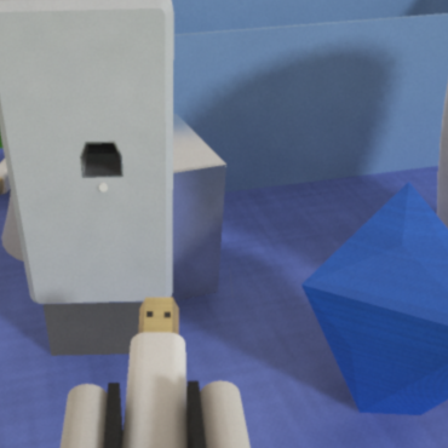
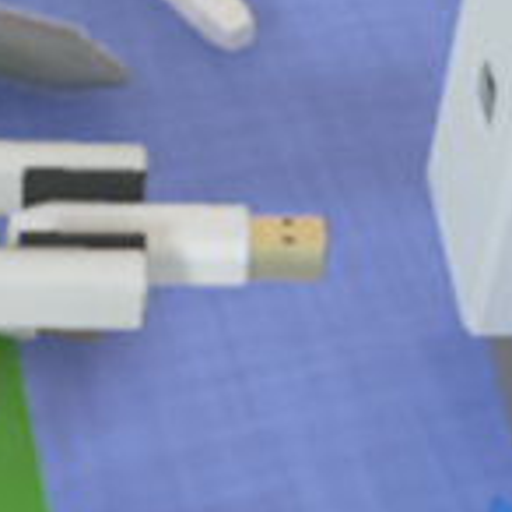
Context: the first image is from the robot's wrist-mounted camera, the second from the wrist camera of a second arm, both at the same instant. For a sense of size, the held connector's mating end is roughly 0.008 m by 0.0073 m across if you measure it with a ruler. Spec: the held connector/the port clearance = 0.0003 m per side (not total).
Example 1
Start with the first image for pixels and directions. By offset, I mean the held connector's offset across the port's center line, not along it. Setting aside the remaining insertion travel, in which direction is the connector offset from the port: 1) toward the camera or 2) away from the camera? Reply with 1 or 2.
2
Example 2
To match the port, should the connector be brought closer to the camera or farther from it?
Closer
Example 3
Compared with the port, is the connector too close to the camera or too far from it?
Too far
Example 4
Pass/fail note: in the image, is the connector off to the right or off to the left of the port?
Off to the right
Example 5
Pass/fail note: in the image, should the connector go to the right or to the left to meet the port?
To the left
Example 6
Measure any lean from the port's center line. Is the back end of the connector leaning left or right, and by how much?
Left, 3°
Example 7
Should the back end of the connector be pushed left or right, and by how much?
Right, 3°
